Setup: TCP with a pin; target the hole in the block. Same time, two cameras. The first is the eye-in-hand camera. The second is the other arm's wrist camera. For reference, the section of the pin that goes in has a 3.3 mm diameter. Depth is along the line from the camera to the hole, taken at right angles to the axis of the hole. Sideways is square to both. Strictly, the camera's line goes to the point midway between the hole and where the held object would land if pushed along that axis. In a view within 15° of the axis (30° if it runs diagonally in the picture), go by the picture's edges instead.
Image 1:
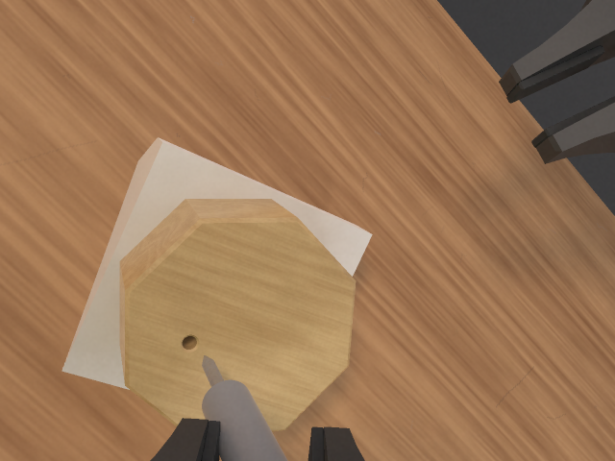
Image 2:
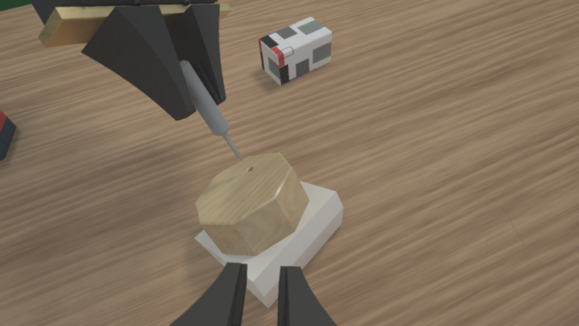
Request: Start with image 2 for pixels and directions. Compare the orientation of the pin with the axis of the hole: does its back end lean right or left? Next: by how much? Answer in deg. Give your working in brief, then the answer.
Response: Tip at (241, 160)
50 mm back along its center line: (198, 94)
If it were straight, that would be at (200, 93)
The difference has a component of 3.0 px left
At about 1.75 px/mm, that's 3.0 / 1.75 = 1.7 mm
Its back end leans asin(1.7 / 50) = 2° that way, so its tip points right
Final answer: 2 degrees left
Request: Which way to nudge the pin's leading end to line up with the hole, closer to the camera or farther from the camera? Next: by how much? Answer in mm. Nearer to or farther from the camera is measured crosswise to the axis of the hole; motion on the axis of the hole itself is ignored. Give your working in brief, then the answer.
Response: Image 2: tip at (241, 160), hole at (249, 169)
Image 1: tip at (204, 356), hole at (189, 343)
Let g be the gap along the axis, d the offset away from image 2's camera, and s the offset to the right in image 2
s ≈ -1.4 mm
In image 2 it looks 7.6 mm out along the axis: 0.89 g + 0.46 d = 7.6
In image 1 it looks 2.3 mm across the axis (right is positive): -0.9 d - 0.43 s = 2.3
Solving: g = 9.5 mm, d = -1.9 mm
Final answer: 1.9 mm farther
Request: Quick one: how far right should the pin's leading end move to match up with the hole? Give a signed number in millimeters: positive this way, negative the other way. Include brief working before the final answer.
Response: Tip at (241, 160), hole at (249, 169)
Gap along the axis ≈ 9.5 mm
Pushed straight in, it lands at (248, 171)
Its miss has a component of 2.1 px left
Scale that way ≈ 1.52 px/mm
Offset = 2.1 / 1.52 = 1.4 mm
Final answer: 1.4
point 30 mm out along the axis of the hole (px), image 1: (209, 395)
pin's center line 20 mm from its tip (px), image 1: (222, 393)
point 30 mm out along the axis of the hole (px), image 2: (227, 132)
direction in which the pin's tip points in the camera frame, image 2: [0.43, 0.75, 0.50]
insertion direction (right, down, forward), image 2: [0.41, 0.78, 0.48]
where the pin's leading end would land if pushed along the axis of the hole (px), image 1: (198, 341)
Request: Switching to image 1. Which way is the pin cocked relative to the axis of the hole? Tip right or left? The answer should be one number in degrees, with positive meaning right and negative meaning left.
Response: -1
